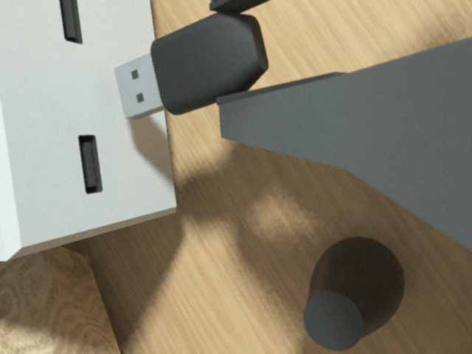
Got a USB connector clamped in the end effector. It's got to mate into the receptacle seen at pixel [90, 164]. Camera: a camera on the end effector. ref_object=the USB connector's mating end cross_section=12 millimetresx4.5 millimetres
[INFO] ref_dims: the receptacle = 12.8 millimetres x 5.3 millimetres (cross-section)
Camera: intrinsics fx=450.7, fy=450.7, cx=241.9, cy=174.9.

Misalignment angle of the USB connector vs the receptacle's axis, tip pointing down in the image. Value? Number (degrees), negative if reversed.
7

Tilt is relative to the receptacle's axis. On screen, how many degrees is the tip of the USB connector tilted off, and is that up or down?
7°, down

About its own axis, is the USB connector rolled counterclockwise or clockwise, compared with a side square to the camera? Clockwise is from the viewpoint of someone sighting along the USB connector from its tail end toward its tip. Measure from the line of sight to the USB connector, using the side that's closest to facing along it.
Clockwise

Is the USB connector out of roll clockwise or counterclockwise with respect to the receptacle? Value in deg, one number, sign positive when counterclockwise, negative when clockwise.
0

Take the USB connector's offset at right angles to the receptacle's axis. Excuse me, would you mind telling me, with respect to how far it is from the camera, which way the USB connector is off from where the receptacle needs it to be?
Too far from the camera

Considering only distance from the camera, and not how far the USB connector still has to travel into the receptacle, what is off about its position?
It is too far from the camera

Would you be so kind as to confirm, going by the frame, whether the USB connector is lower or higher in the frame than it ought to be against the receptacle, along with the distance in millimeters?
Higher, 14 mm

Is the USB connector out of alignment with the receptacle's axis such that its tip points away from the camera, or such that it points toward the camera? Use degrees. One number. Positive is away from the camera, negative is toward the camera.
1

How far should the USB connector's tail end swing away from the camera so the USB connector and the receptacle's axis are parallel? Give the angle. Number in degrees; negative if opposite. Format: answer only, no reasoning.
1

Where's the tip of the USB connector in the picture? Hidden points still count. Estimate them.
(125, 94)

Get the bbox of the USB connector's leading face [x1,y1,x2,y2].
[112, 67, 137, 119]

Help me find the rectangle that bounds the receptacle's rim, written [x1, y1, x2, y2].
[77, 134, 103, 194]

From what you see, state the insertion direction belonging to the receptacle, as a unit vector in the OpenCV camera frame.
[-0.90, 0.10, 0.43]

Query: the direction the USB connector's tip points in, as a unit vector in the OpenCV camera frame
[-0.86, 0.20, 0.47]

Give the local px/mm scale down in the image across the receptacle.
4.6

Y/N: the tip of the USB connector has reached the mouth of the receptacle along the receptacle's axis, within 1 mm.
No

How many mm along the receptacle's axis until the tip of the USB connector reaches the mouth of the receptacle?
4 mm

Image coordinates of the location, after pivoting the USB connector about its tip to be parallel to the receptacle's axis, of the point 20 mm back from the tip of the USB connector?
(199, 77)

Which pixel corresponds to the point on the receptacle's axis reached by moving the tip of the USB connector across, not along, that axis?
(104, 162)

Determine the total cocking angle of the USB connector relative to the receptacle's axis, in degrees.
7
